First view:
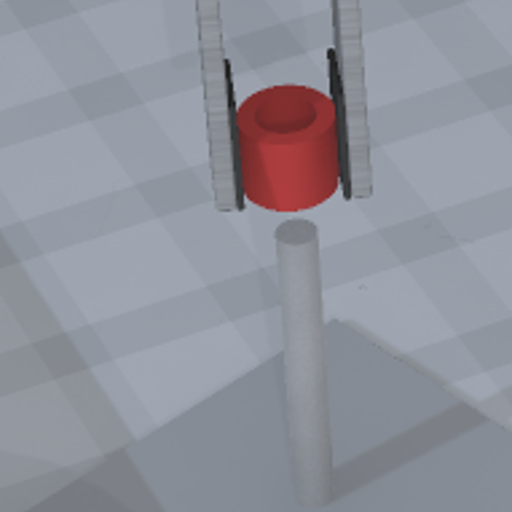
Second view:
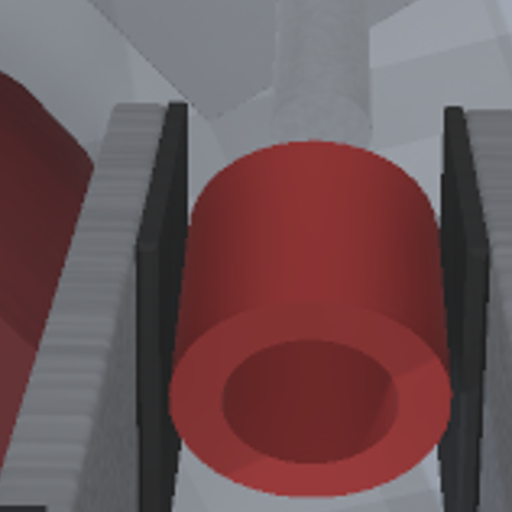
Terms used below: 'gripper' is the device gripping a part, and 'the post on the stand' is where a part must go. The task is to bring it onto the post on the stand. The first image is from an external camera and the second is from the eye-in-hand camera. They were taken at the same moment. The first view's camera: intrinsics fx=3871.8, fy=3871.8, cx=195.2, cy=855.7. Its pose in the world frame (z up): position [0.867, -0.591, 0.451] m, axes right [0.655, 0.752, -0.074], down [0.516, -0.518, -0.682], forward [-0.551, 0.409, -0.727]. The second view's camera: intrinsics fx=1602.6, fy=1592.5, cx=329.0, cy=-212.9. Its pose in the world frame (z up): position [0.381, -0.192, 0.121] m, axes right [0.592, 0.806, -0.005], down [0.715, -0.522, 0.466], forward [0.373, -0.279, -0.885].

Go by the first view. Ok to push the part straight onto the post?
Yes. It's lined up and straight, so push it straight on.
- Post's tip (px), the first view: (296, 231)
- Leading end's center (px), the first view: (290, 182)
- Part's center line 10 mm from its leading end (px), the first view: (287, 135)
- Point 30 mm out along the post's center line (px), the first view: (286, 91)
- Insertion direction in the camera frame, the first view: [0.07, 0.68, 0.73]
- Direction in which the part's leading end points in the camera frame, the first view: [0.07, 0.68, 0.73]
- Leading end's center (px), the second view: (313, 234)
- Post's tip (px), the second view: (321, 133)
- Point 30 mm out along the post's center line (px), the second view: (316, 469)
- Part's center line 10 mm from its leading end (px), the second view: (311, 346)
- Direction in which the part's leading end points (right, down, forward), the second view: [0.00, -0.47, 0.88]
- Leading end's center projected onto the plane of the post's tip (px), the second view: (315, 132)
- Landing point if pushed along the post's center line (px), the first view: (293, 231)
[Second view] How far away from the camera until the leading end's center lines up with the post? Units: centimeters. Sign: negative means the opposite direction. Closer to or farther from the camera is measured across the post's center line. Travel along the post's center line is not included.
+0.01
